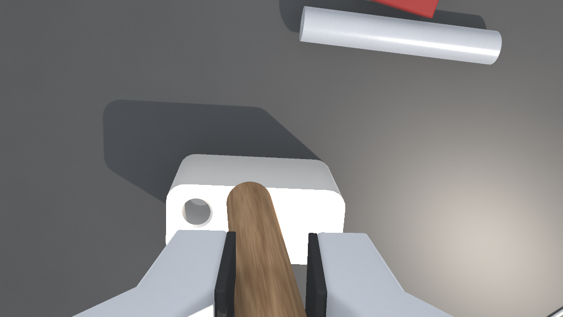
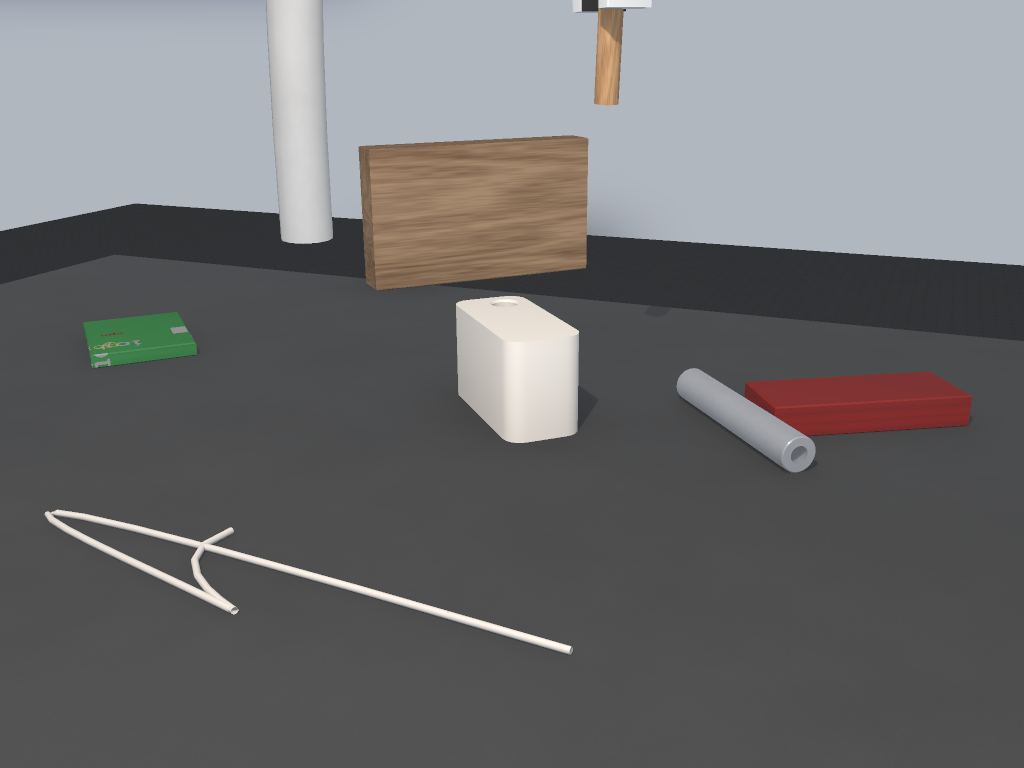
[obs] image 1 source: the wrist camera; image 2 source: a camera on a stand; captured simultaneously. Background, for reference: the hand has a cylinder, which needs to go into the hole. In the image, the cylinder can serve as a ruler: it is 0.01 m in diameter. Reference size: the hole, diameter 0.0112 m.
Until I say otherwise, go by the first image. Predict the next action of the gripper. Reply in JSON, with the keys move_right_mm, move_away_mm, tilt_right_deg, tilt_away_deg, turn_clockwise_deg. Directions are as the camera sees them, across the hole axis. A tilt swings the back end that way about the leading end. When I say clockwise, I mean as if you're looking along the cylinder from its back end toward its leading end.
{"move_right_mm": -14.3, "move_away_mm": 40.1, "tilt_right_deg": -4, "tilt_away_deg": 0, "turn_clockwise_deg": 0}
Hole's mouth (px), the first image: x=195, y=212
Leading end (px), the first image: x=249, y=202
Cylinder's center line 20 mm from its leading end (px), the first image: x=256, y=242
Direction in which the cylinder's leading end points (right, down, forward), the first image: [-0.13, -0.29, 0.95]
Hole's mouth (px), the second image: x=504, y=303
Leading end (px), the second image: x=606, y=103
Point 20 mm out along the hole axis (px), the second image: x=504, y=258
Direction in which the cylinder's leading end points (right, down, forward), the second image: [-0.02, 0.92, 0.39]
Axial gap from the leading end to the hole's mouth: 85 mm
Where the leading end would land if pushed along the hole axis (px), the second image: x=601, y=304
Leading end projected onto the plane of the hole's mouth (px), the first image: x=249, y=120
